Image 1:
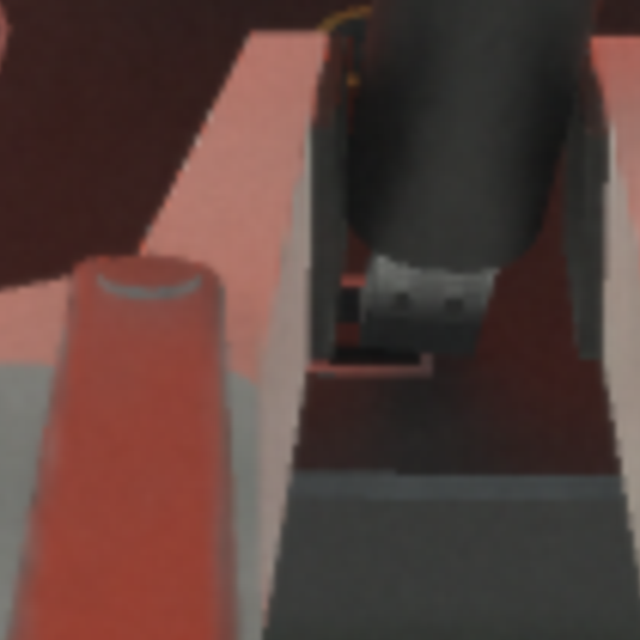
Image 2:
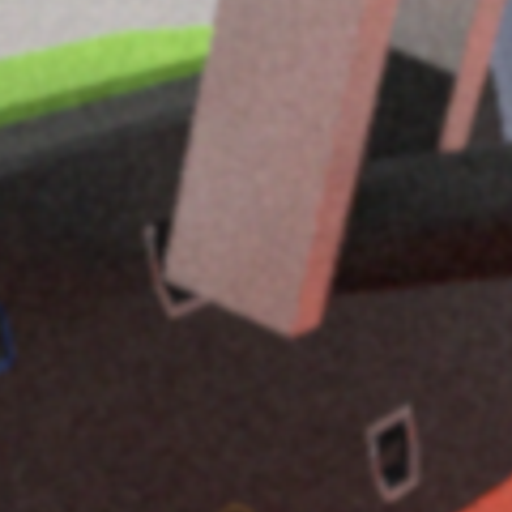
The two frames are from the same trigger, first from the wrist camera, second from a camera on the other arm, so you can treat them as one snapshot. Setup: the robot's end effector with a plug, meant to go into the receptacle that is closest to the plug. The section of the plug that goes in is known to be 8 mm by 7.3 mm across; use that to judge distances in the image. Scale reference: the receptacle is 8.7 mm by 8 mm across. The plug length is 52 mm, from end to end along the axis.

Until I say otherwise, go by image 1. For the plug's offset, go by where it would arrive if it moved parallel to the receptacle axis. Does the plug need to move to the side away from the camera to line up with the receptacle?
Yes

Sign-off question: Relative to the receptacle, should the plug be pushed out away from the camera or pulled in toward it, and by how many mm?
Out away from the camera, 2 mm

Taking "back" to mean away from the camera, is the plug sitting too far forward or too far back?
too far forward

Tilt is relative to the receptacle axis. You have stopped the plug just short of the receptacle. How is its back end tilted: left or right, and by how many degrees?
Right, 7°

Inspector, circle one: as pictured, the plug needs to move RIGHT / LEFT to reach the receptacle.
Left

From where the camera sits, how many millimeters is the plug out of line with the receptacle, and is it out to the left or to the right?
4 mm, to the right

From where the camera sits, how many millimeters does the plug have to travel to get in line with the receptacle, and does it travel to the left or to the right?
4 mm, to the left

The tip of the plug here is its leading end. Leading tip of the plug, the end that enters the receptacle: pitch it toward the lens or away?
Toward the lens
